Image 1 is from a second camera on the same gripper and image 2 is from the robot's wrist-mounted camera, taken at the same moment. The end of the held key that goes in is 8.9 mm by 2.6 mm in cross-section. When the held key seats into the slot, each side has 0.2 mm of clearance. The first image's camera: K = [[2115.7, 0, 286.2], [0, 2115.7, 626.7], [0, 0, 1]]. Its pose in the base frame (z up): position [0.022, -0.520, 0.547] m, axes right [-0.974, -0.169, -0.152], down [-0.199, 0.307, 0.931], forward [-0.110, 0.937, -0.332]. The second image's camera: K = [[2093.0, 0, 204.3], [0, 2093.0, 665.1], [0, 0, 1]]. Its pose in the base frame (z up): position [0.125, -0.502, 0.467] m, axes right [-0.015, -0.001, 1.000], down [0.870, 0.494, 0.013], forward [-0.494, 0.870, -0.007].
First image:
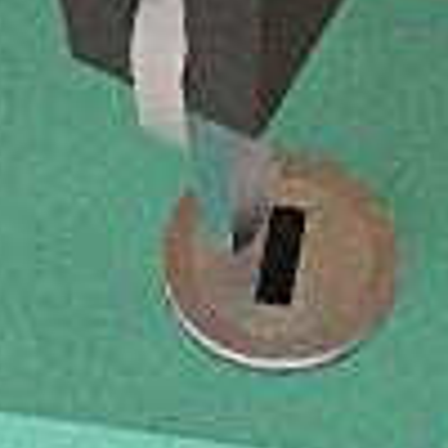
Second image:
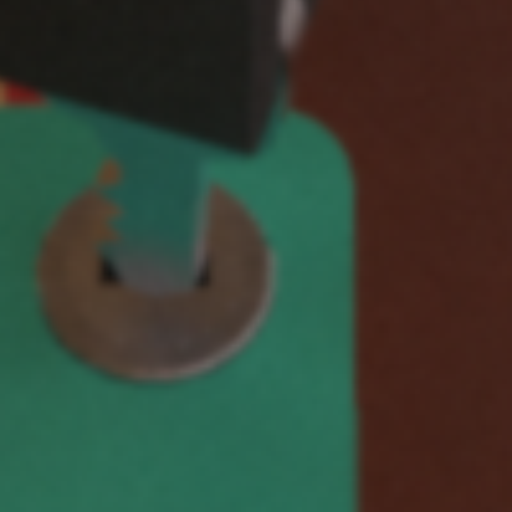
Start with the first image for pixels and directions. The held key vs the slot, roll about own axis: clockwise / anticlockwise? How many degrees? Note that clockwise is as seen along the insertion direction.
clockwise, 19°
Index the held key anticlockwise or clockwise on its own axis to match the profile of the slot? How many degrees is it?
anticlockwise, 19°
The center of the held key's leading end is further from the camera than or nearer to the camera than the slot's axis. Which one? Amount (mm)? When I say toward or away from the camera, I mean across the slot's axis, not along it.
further, 1.1 mm
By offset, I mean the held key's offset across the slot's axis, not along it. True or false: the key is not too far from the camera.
False
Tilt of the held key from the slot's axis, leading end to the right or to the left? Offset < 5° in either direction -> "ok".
ok
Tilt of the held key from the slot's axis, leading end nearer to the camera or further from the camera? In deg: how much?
further, 2°
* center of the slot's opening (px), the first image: [281, 255]
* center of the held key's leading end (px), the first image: [245, 222]
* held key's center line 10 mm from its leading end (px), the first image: [242, 159]
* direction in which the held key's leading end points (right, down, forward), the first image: [0.01, 0.30, 0.95]
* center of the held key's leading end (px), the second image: [145, 278]
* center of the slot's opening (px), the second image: [154, 269]
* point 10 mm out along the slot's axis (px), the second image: [151, 204]
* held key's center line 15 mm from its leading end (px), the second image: [147, 176]
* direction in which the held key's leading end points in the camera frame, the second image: [-0.04, 0.33, 0.94]
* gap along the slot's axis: 3.6 mm
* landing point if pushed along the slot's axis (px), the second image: [147, 300]
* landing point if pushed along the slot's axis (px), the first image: [246, 245]
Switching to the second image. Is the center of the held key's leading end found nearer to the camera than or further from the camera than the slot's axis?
nearer
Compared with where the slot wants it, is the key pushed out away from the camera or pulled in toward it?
Pulled in
